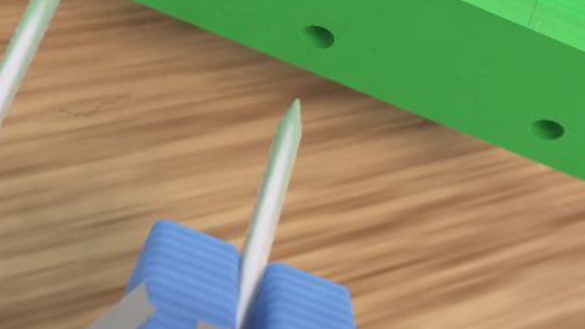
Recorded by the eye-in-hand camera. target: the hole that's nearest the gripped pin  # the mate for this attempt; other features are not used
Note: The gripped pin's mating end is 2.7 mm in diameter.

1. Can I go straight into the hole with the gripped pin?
Yes. It's lined up and straight, so push it straight in.

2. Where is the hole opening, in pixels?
[317, 37]

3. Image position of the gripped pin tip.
[297, 99]

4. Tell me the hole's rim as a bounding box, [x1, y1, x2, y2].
[299, 25, 334, 48]

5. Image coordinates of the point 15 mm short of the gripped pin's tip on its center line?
[264, 220]

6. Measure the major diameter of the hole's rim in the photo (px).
35

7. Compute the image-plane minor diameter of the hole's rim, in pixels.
22

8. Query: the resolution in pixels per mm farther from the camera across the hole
5.5

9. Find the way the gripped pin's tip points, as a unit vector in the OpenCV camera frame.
[0.26, -0.80, 0.54]

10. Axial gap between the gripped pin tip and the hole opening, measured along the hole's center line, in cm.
0.93 cm

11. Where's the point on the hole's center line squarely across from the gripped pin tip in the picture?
[299, 102]

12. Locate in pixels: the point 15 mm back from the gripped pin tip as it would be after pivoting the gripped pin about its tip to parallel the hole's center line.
[264, 220]

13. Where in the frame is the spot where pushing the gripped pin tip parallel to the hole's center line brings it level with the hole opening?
[315, 34]

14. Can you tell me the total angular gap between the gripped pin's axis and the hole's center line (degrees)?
0
